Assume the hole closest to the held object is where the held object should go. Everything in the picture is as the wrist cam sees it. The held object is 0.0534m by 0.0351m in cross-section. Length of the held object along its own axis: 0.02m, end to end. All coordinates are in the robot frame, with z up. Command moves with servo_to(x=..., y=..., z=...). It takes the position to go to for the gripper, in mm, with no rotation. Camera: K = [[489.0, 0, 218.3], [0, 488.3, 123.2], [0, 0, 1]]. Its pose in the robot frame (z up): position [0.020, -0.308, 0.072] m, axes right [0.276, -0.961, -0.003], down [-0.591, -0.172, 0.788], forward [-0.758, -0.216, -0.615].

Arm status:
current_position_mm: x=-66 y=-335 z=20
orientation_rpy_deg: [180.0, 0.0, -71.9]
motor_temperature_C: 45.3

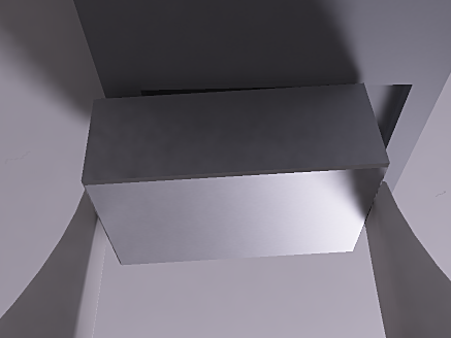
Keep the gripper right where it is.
servo_to(x=-66, y=-335, z=20)

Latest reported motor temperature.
45.3 C
